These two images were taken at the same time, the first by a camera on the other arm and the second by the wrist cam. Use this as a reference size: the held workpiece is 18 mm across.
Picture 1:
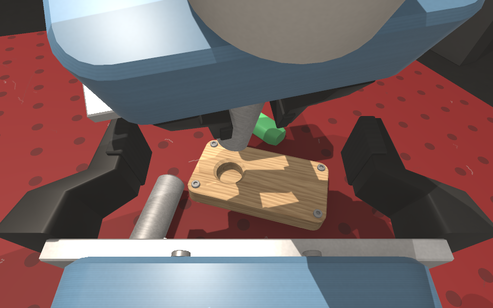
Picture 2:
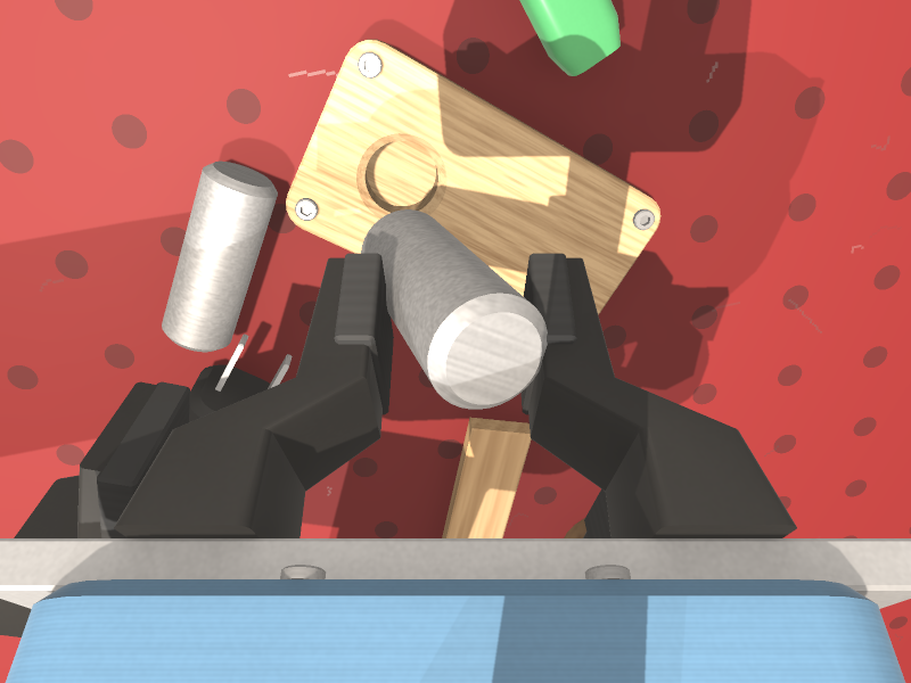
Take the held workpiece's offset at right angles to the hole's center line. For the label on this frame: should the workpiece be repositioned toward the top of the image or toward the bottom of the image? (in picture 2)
Top
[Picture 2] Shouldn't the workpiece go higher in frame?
Yes
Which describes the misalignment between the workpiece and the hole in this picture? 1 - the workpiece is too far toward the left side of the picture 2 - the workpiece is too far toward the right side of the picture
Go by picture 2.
1
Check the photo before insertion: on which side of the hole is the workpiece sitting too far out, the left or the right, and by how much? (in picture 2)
The left, 0.6 mm
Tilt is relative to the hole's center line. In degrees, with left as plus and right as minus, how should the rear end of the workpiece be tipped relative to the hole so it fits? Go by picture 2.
+14°
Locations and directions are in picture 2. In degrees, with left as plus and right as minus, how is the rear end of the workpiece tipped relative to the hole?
-14°
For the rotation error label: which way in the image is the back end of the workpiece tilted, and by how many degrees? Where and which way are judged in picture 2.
Right, 14°
